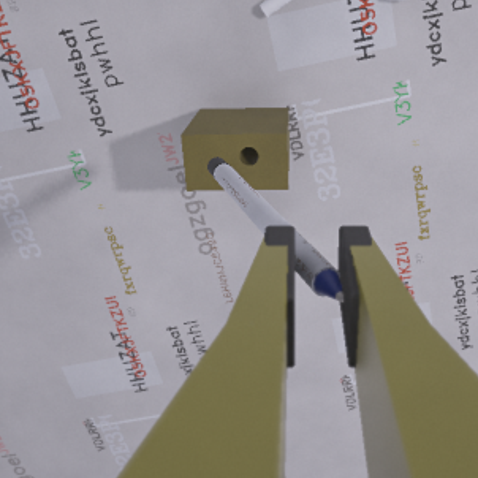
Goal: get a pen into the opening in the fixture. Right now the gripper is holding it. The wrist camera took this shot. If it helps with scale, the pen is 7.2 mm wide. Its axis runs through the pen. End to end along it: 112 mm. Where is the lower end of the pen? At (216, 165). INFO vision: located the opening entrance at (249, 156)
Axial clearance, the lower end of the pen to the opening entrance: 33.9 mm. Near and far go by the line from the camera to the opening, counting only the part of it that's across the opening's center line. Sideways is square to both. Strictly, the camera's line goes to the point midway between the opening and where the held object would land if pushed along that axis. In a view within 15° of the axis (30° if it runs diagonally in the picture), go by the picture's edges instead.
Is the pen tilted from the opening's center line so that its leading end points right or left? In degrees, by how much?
19° left
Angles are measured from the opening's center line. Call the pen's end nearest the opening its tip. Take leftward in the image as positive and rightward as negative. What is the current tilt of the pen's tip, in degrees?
19°
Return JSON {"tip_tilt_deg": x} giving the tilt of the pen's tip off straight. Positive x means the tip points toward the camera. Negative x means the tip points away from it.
{"tip_tilt_deg": -9}
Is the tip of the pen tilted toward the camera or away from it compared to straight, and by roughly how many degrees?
Away from the camera, 9°
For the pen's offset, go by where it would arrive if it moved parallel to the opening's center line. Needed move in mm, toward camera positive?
-2 mm
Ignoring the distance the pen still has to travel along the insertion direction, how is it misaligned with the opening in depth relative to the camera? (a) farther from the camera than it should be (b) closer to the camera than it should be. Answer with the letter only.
b
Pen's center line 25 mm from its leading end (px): (233, 184)
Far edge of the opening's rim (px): (246, 165)
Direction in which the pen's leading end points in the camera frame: [-0.36, -0.37, 0.86]
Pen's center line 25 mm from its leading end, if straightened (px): (206, 187)
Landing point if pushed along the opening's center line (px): (226, 142)
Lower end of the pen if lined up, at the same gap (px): (242, 181)
